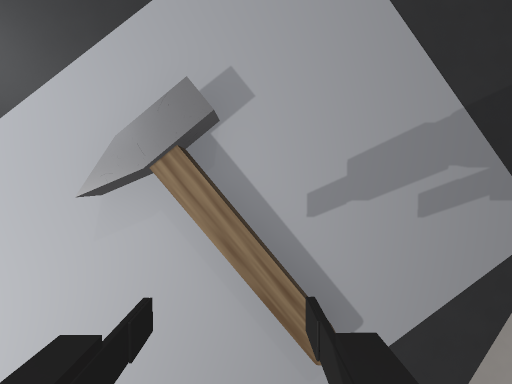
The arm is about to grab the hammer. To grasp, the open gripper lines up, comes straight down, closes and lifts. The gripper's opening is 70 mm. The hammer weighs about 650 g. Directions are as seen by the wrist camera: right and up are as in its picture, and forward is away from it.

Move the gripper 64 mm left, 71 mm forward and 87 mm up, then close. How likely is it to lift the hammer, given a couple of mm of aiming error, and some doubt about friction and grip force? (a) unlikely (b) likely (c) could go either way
c

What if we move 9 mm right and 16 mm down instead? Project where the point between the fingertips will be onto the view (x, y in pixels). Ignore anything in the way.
(250, 347)

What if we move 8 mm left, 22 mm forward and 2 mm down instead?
(219, 296)

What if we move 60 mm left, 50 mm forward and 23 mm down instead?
(149, 309)

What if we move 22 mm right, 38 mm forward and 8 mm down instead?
(272, 294)

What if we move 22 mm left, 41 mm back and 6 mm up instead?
(136, 367)

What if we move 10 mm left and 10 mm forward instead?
(212, 303)

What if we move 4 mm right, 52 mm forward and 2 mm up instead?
(244, 271)

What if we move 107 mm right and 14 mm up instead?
(461, 284)
